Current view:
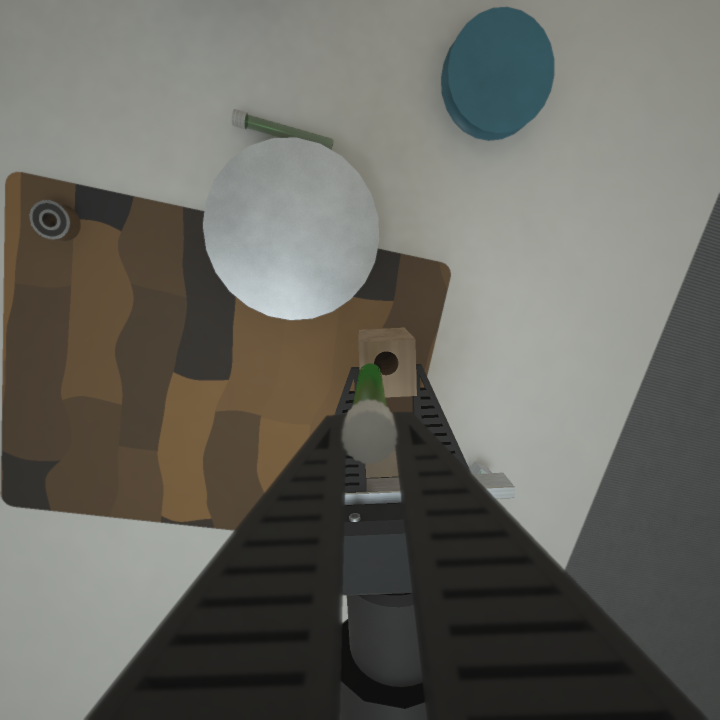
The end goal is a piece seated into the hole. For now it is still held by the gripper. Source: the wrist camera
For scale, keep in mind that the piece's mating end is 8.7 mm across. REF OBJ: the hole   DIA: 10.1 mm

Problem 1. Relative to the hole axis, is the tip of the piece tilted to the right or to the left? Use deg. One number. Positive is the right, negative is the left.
1
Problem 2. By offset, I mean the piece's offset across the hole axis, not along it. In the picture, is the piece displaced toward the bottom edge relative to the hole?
Yes
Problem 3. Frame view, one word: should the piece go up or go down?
up
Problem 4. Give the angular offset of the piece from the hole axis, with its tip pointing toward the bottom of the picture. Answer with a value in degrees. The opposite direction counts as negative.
4
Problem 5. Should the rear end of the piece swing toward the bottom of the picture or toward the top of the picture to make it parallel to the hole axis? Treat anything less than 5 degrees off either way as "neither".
neither
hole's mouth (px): (386, 363)
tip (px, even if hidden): (370, 374)
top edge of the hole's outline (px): (386, 351)
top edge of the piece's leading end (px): (370, 364)
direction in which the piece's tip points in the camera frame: [0.03, -0.13, 0.99]
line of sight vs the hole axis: 12 degrees
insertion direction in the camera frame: [0.01, -0.20, 0.98]
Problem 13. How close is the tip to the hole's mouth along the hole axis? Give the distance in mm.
Hard to tell from nearly end-on: about 9 to 26 mm. A look from the side would help.
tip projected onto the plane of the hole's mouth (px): (369, 367)
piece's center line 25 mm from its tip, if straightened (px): (371, 392)
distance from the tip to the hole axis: 7.1 mm
